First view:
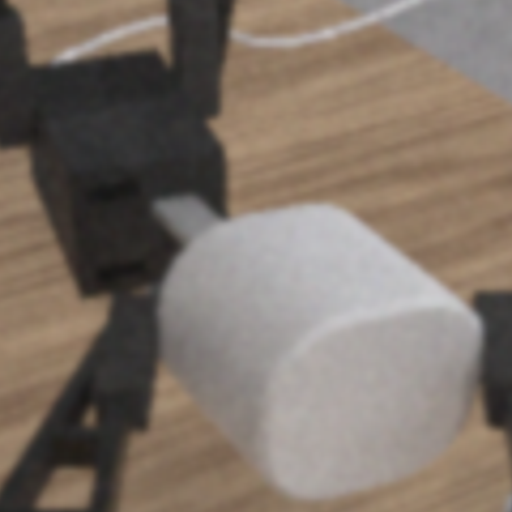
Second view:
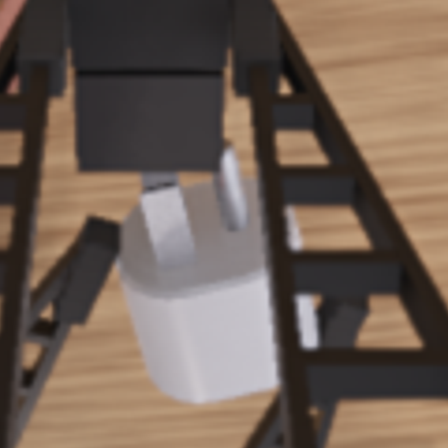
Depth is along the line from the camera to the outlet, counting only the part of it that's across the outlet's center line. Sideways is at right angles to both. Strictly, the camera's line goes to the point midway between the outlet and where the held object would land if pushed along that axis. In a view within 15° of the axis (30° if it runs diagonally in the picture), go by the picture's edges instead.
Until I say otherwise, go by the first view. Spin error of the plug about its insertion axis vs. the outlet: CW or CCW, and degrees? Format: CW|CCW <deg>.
CW 7
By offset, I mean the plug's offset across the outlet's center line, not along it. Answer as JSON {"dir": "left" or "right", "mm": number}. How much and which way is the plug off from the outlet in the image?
{"dir": "right", "mm": 5.0}
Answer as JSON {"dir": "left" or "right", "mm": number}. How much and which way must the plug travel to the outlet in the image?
{"dir": "left", "mm": 5.0}
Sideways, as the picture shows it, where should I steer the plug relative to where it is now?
Further left
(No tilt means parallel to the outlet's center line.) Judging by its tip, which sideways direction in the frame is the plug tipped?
Left
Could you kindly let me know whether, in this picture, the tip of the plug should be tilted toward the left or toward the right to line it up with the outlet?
The tip should be tilted toward the right.
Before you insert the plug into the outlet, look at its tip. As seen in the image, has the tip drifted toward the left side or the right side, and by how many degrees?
The left side, 10 degrees
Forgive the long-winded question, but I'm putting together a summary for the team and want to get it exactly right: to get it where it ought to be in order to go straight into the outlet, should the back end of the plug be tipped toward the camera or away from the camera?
Toward
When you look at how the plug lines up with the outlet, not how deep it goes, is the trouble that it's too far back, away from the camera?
Yes
